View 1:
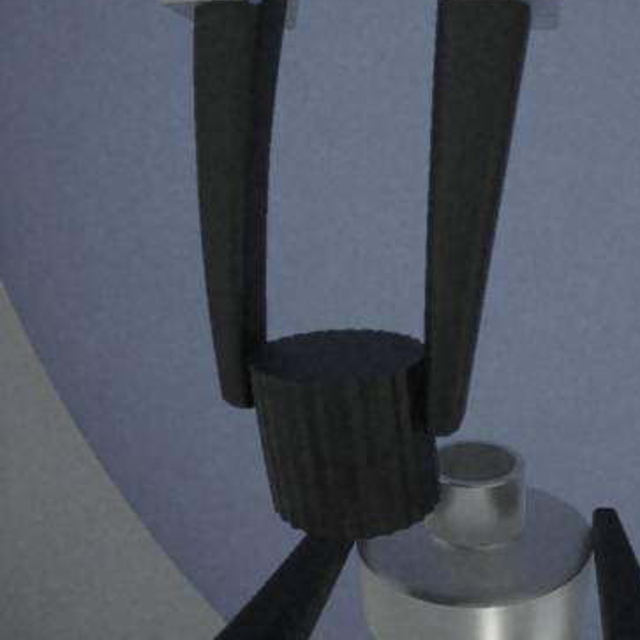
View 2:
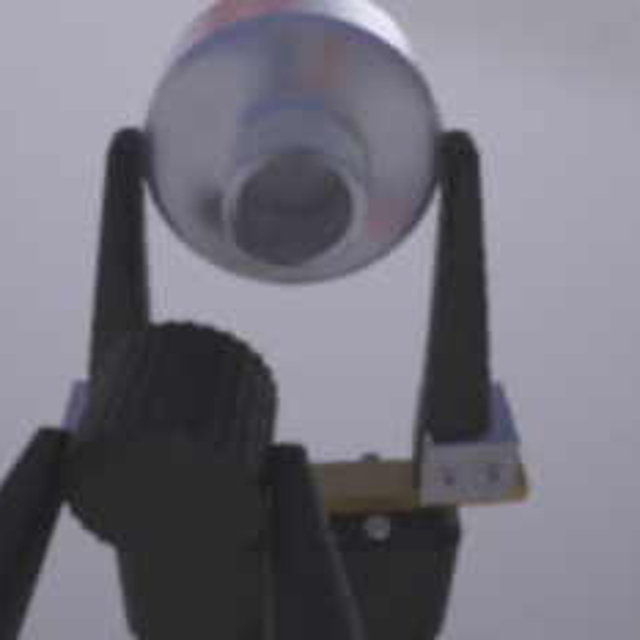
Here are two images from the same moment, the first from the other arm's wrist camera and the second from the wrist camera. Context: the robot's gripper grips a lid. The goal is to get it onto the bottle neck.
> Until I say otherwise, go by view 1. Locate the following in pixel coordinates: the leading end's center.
(356, 494)
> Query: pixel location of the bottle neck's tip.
(473, 461)
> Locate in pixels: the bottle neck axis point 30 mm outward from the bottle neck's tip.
(473, 320)
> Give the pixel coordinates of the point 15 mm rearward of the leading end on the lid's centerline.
(344, 410)
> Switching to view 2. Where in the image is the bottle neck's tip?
(294, 210)
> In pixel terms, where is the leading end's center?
(188, 391)
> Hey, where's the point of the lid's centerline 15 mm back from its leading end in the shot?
(172, 455)
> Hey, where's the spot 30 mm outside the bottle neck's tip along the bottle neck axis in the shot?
(297, 327)
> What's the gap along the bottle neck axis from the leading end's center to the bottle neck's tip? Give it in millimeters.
7.1 mm
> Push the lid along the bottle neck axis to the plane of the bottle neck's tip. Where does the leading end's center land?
(192, 363)
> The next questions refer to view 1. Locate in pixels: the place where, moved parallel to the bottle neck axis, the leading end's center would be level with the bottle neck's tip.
(360, 529)
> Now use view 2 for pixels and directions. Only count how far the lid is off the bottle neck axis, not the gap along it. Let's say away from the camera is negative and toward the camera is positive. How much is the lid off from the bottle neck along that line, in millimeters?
-29.0 mm
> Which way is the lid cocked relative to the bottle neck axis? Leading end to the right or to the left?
Right
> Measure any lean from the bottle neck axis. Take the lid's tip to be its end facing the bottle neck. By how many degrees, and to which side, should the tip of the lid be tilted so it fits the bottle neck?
4° to the left
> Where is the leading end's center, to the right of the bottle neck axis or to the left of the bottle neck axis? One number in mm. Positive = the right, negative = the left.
-13.3
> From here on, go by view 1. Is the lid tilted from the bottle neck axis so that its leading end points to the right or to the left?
Right
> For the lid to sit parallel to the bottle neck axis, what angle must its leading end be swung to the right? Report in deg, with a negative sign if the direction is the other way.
-4
